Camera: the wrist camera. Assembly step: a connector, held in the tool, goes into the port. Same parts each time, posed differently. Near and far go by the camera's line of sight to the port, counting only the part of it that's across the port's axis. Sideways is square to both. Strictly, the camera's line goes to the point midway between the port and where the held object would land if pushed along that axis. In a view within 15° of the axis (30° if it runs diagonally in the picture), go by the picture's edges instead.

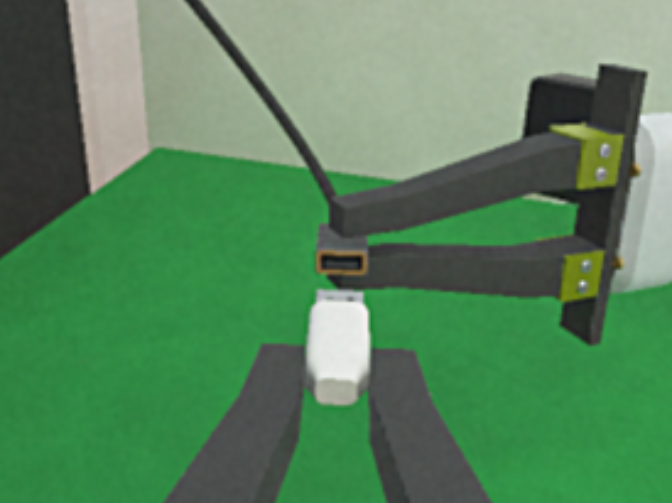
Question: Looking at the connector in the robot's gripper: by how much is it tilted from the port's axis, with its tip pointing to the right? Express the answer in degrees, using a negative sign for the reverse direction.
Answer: 0
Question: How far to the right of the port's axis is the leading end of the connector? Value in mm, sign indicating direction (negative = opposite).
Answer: 0.0
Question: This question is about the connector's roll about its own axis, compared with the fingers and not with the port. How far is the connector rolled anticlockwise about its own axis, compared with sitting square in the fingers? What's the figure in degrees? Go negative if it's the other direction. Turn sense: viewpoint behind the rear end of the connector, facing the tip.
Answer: 0
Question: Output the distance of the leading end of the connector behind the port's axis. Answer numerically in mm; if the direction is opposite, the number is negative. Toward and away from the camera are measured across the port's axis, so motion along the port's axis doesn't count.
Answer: 0.0
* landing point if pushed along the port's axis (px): [341, 262]

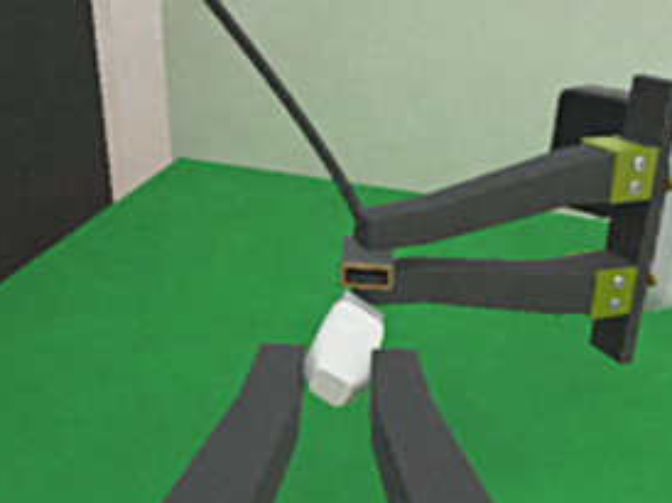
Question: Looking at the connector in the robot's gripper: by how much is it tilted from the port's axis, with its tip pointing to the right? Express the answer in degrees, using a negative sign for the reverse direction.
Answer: +7
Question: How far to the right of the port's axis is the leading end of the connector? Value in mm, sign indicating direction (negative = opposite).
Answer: -1.1
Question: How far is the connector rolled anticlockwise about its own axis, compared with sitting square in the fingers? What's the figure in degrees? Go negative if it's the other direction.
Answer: -30
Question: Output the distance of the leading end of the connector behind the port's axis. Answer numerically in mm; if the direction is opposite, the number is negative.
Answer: +1.8
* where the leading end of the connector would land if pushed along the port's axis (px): [362, 282]

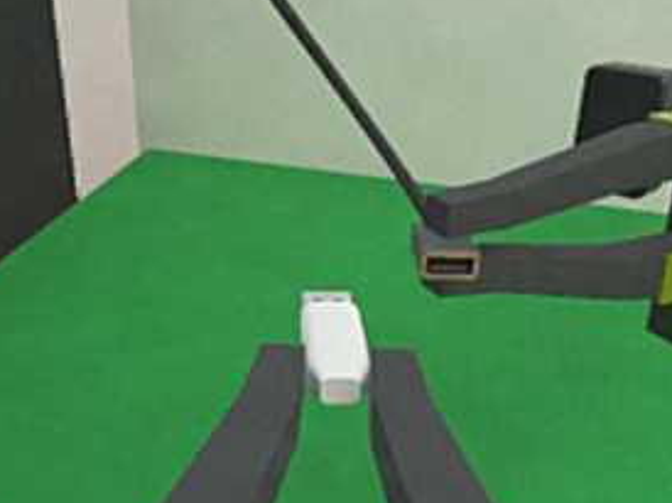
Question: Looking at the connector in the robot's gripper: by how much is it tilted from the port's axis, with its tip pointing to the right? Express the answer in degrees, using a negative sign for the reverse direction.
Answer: -3
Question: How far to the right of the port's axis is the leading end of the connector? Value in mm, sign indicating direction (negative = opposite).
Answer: -33.1
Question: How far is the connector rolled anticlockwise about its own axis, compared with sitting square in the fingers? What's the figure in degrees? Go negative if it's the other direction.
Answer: 0
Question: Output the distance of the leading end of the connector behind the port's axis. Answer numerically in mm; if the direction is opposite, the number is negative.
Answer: +2.2
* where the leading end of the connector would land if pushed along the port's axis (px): [326, 298]

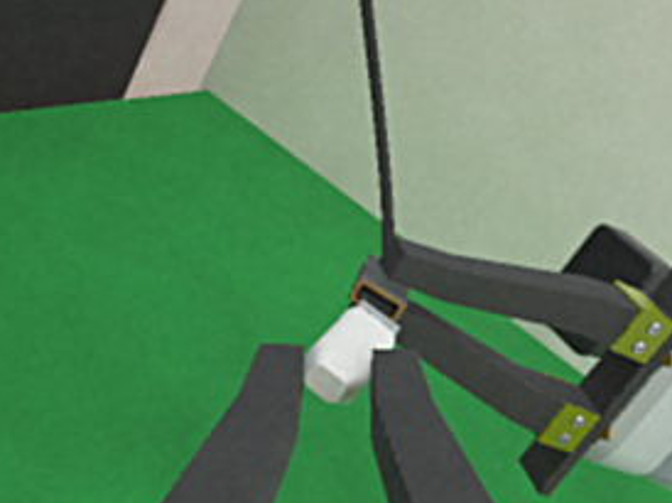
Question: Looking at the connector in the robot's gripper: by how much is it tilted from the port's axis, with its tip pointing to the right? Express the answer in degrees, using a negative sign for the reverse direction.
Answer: +9
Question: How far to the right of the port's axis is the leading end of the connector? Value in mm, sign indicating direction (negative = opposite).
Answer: +1.3
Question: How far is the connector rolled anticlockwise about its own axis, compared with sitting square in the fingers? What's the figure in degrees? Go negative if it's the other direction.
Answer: -31
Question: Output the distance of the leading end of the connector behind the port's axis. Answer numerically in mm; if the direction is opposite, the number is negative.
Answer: -0.9
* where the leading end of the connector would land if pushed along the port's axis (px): [382, 299]

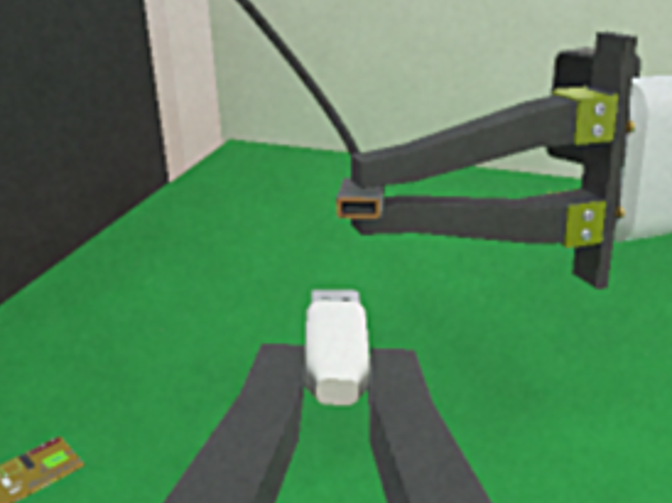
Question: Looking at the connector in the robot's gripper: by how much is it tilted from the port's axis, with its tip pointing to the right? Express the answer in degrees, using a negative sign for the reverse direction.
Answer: -7
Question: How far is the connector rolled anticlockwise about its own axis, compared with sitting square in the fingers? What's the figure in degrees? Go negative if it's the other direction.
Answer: 0
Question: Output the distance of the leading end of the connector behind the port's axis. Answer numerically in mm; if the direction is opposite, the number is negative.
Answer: +1.7
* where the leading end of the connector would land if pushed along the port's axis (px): [357, 212]

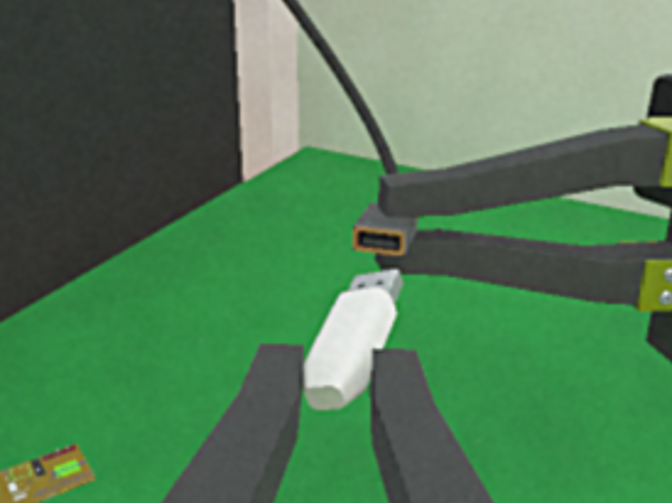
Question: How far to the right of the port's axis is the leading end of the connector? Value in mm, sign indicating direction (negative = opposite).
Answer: +5.2
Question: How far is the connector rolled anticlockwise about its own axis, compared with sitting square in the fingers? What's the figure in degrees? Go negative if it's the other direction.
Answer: +23
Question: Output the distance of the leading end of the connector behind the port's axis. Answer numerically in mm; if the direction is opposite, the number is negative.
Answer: +0.5
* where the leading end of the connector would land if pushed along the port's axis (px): [394, 251]

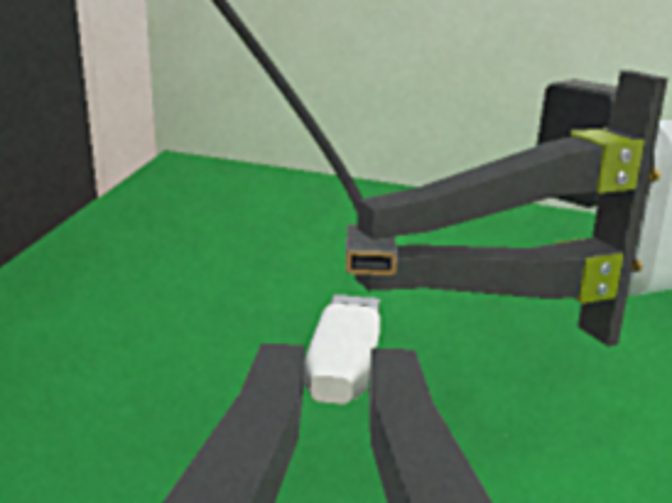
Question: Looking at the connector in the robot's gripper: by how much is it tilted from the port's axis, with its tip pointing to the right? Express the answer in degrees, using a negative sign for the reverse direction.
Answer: +7
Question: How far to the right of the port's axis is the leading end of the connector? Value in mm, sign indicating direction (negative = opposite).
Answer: -4.4
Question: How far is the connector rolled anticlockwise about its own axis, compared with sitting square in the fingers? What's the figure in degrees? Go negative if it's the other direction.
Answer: 0
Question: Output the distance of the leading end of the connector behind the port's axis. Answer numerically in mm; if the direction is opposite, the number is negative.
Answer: -0.5
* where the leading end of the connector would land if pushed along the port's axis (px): [356, 261]

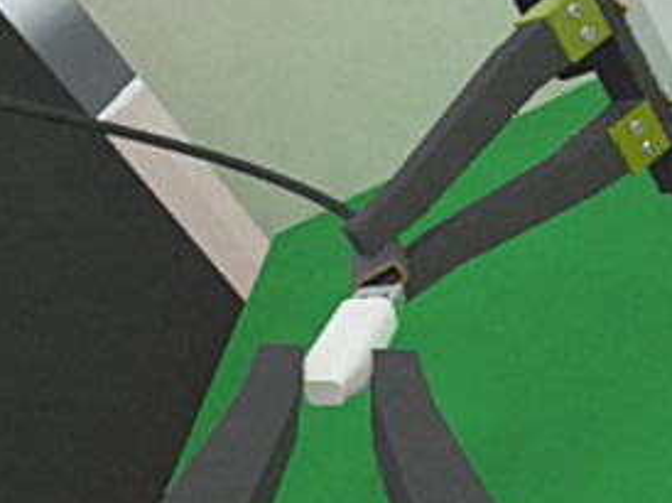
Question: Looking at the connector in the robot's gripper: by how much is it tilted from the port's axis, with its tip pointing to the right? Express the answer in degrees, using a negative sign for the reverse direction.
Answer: +17
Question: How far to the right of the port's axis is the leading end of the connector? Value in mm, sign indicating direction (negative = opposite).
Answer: +0.4
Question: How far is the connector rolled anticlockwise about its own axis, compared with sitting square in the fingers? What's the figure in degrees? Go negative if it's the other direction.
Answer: +16
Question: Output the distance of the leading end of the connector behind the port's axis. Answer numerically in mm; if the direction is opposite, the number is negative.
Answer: -2.5
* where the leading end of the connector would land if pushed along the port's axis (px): [380, 273]
